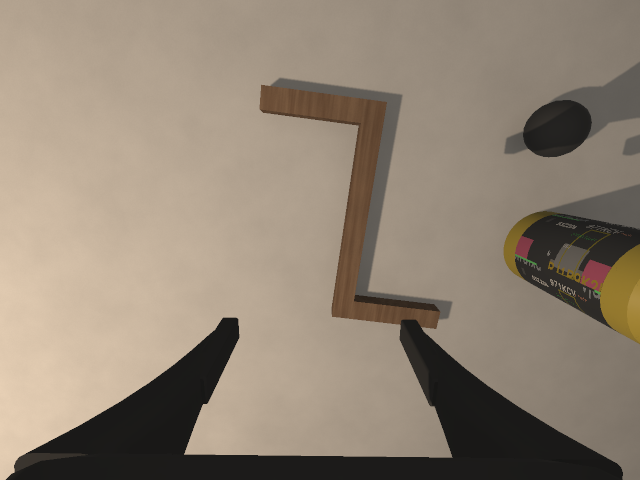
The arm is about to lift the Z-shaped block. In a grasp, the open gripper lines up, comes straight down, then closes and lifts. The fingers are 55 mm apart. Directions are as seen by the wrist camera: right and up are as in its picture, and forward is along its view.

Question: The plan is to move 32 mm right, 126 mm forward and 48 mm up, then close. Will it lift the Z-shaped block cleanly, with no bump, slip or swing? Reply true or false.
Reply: true

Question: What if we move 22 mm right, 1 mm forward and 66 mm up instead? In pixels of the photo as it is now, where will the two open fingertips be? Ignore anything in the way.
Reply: (304, 136) and (464, 138)

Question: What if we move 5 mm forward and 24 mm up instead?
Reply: (242, 258) and (396, 259)
